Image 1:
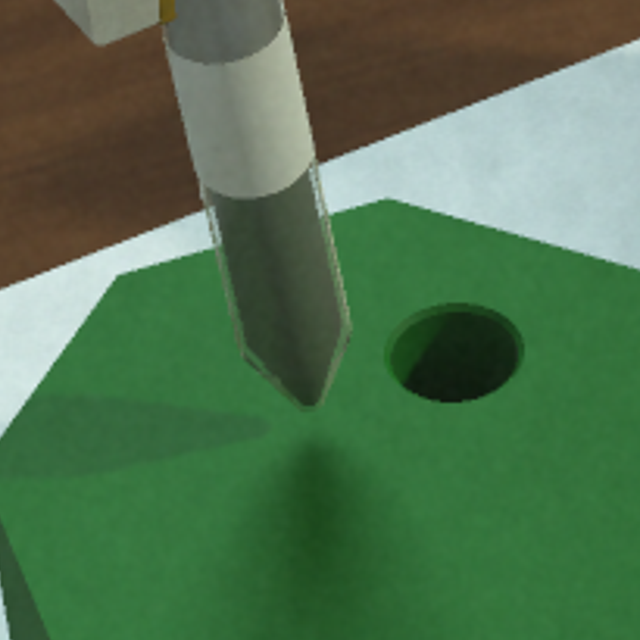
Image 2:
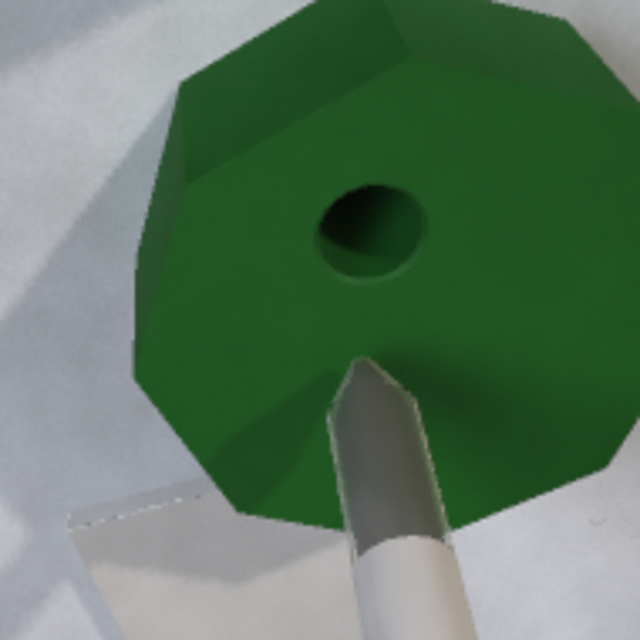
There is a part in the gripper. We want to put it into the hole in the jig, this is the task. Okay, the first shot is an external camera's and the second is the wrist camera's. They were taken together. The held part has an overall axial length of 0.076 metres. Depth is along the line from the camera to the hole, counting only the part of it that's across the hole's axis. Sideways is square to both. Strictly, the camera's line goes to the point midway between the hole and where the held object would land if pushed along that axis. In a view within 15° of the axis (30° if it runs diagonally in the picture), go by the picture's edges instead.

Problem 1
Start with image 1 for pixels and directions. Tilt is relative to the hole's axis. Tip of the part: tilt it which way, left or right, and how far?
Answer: 4° to the left
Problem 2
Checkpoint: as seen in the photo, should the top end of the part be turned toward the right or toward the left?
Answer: right
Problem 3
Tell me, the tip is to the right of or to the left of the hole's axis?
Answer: Left
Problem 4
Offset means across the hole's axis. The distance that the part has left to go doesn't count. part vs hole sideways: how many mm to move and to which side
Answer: 16.1 mm, right
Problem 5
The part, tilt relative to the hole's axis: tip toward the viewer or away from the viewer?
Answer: Away
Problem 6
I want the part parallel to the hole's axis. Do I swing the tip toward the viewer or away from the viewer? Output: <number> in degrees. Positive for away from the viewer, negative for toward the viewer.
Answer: -2
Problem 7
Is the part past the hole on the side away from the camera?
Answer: No
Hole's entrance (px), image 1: (454, 352)
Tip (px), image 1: (309, 402)
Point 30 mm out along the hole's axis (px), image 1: (437, 151)
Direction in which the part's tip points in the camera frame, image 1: [0.08, 0.66, 0.75]
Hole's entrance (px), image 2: (370, 235)
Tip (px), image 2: (361, 364)
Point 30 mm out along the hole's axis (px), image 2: (411, 362)
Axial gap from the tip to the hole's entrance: 3.7 mm
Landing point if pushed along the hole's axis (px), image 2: (357, 349)
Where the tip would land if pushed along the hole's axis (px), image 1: (312, 426)
